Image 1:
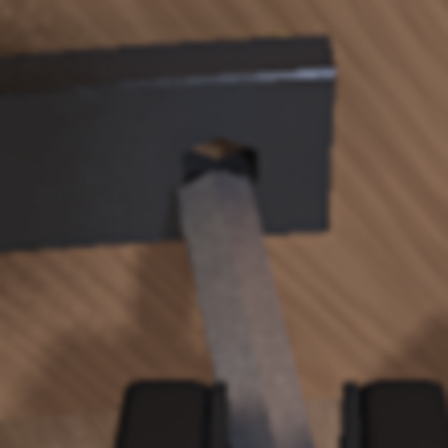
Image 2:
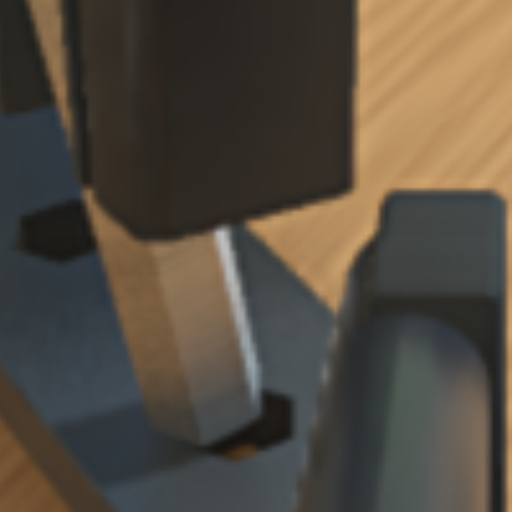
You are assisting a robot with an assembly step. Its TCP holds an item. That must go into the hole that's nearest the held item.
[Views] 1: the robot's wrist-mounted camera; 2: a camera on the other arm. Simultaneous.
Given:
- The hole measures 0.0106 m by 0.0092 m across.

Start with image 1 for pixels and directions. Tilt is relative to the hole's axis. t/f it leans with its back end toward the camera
false
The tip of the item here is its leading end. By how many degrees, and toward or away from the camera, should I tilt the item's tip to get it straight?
8.8 degrees, away from the camera.
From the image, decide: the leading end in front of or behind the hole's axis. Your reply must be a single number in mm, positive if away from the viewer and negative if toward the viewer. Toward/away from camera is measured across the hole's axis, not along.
2.0
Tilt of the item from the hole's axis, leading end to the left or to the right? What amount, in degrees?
7.5° left
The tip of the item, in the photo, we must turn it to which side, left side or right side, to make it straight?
right
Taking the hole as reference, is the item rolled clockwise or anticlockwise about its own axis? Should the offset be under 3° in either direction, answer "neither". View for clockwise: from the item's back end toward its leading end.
neither
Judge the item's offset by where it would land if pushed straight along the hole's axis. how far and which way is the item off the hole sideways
1.1 mm left
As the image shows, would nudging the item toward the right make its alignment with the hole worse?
No
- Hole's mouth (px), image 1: (220, 168)
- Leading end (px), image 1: (212, 192)
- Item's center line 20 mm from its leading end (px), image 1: (245, 334)
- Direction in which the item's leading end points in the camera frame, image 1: [-0.21, -0.87, 0.44]
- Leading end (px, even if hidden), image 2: (206, 403)
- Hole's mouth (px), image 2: (237, 420)
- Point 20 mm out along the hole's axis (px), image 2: (215, 217)
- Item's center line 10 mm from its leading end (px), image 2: (185, 320)
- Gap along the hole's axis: 2.0 mm
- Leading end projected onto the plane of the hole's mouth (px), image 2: (208, 422)
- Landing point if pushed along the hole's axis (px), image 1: (212, 180)
